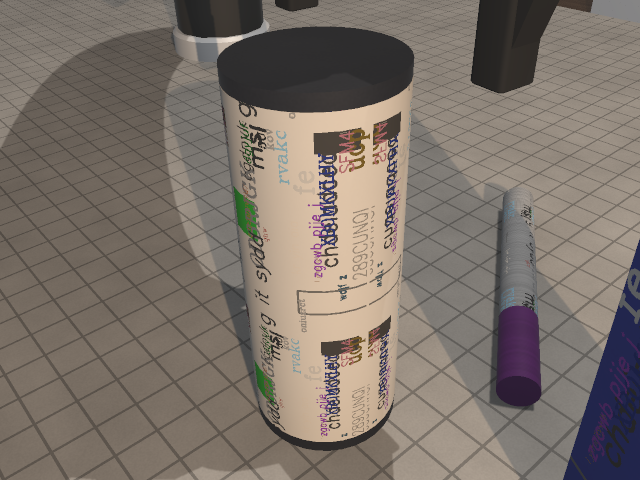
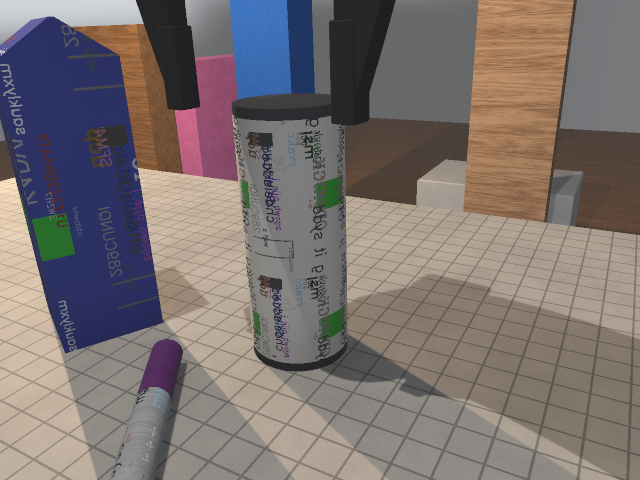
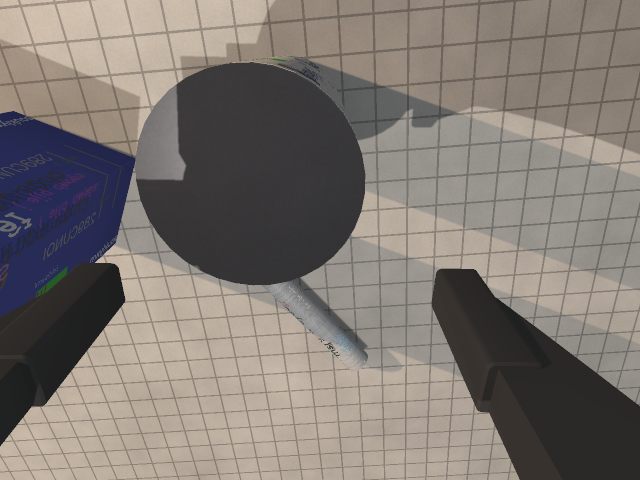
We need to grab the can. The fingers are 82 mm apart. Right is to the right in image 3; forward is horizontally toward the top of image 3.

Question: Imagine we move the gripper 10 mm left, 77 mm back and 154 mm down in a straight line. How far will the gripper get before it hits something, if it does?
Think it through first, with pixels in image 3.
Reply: Path of the gripper's tip: (278, 285) to (289, 265)
Height above the table: 132 mm to -22 mm
After 101 mm, the body of the gripper hits the can at (358, 194).
Answer: About 101 mm
